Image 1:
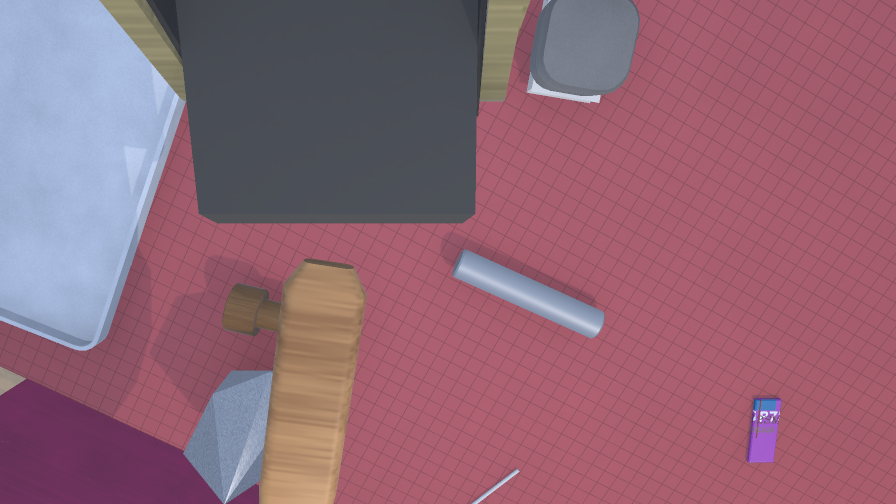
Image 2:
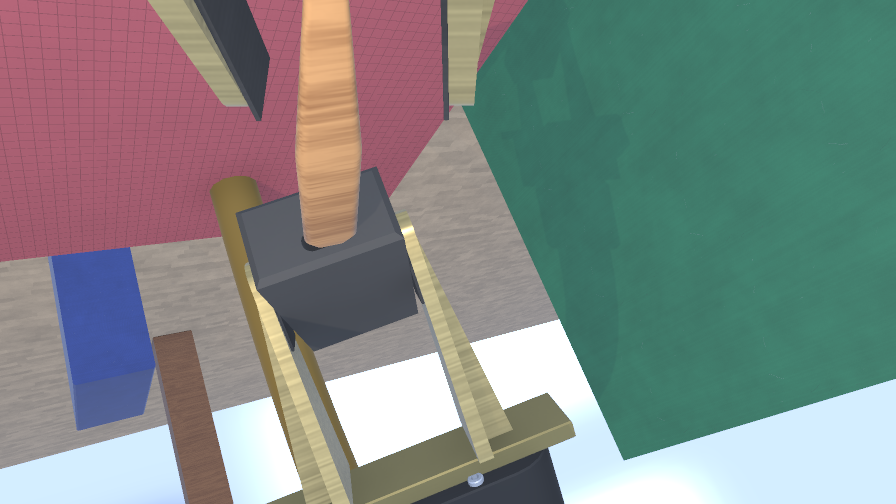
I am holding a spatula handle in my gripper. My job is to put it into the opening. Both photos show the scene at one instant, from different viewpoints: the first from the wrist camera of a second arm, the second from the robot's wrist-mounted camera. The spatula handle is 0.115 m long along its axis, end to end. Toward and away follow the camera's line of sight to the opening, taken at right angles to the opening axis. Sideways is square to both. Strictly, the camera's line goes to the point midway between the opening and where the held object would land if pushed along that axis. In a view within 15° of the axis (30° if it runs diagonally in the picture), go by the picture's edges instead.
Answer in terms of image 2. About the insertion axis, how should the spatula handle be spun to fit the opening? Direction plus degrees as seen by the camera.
CCW 3.4°

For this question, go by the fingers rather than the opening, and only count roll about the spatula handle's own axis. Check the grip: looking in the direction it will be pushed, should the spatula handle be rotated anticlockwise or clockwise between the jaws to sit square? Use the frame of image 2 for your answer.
It should be rotated clockwise between the jaws.

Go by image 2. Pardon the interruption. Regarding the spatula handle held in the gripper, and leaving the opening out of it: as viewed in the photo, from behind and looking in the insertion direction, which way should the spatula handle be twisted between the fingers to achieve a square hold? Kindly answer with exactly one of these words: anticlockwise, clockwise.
clockwise

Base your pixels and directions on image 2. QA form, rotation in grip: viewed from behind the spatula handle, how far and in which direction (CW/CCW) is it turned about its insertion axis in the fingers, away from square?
17.7° CCW

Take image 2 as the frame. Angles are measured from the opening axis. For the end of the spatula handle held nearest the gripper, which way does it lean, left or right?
right

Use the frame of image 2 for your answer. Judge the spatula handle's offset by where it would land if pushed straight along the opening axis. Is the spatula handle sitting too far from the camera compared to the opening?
No

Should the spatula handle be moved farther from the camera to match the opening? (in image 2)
Yes
